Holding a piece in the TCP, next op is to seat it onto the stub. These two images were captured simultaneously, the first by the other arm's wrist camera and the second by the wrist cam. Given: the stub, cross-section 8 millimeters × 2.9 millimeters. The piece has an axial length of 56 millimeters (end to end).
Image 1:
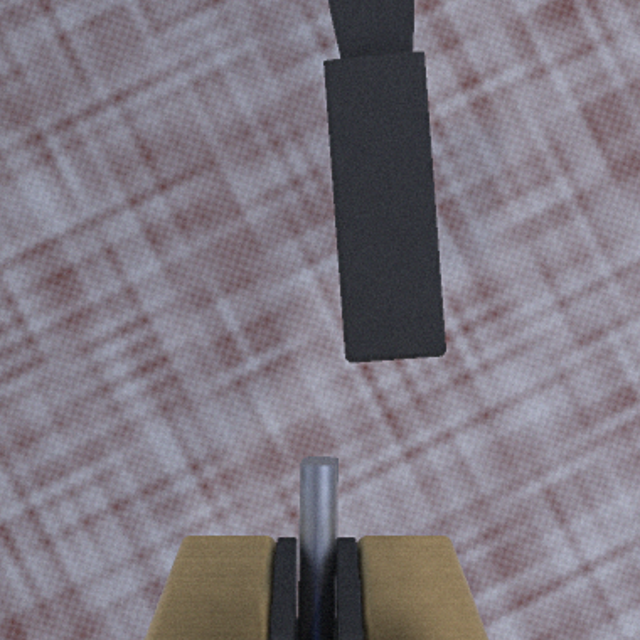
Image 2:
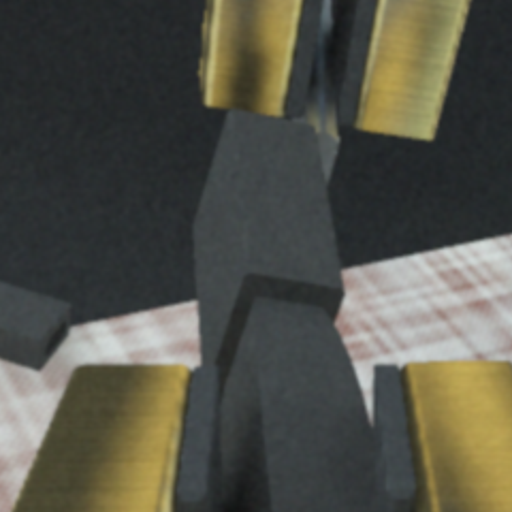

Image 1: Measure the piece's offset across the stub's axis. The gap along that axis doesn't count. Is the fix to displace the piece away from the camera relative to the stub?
Yes

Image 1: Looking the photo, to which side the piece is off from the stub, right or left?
Right

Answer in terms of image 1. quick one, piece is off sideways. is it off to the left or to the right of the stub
to the right

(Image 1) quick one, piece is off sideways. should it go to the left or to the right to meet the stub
to the left

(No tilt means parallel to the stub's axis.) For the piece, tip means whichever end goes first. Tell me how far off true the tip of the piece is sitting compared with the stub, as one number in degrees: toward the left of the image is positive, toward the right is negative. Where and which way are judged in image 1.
-5°

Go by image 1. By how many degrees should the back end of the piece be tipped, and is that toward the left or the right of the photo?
5°, toward the right.

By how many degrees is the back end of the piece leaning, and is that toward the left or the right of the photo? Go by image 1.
5°, toward the left.
